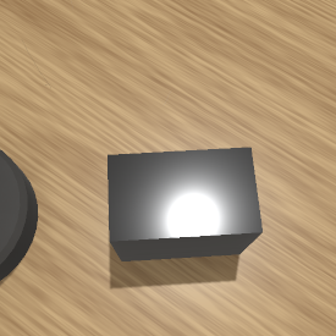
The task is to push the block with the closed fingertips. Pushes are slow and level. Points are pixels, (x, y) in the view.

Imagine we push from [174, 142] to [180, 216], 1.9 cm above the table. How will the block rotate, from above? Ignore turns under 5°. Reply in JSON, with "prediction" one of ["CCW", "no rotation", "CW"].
{"prediction": "no rotation"}
